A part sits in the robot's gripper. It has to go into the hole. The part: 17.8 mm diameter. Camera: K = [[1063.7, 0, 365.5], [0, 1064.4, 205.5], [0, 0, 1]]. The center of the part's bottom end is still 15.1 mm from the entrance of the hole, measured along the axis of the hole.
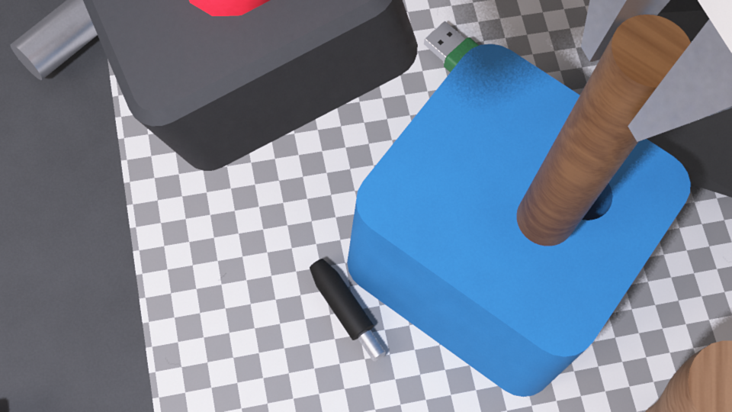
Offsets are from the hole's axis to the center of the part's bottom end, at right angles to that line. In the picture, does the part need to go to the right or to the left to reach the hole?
It needs to go to the right.

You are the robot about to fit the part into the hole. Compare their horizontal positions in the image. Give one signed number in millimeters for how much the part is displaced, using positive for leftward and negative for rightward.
+17 mm

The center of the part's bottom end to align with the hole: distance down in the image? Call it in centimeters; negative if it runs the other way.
-1.4

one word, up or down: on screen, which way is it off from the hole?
down
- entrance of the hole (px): [584, 194]
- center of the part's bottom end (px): [545, 218]
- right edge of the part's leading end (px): [574, 219]
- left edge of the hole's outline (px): [557, 193]
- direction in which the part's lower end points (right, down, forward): [-0.07, 0.37, 0.93]
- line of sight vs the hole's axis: 27°
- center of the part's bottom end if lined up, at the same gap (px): [597, 175]
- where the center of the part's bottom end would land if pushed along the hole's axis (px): [535, 235]
